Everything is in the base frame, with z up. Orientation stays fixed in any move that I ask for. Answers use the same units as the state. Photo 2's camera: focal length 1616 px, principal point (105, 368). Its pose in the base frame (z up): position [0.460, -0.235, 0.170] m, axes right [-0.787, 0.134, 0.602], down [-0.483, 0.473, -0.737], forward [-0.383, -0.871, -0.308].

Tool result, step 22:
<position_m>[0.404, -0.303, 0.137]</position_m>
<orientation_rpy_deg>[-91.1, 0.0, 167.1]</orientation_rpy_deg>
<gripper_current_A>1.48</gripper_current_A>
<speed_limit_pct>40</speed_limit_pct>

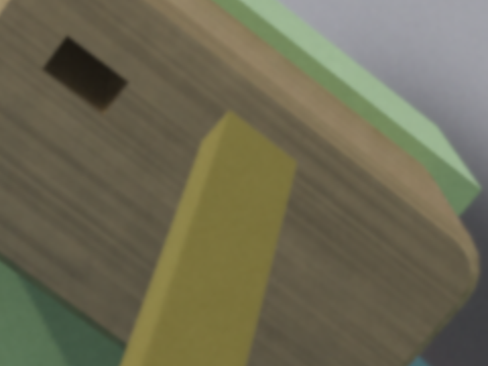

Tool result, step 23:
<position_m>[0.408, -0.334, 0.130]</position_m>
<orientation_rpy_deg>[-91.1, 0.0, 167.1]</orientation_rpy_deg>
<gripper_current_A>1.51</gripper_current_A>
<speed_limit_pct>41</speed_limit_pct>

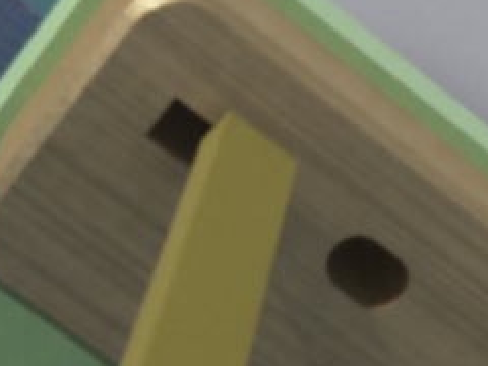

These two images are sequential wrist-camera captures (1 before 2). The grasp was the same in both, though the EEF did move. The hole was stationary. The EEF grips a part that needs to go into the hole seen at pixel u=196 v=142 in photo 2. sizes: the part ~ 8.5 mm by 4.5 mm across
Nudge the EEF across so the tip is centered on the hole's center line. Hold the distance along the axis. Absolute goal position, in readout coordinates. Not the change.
[0.413, -0.335, 0.127]

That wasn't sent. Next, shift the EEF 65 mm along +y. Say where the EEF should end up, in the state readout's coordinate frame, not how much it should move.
[0.408, -0.269, 0.130]

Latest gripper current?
1.51 A

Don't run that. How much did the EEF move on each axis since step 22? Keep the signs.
[0.004, -0.031, -0.007]
